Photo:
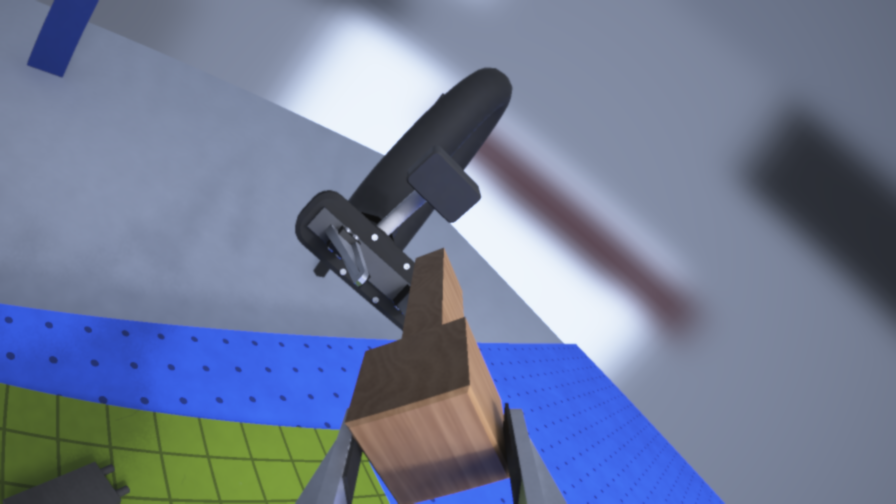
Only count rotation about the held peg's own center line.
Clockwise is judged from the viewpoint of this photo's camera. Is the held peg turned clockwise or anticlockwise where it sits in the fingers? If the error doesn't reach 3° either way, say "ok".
Anticlockwise
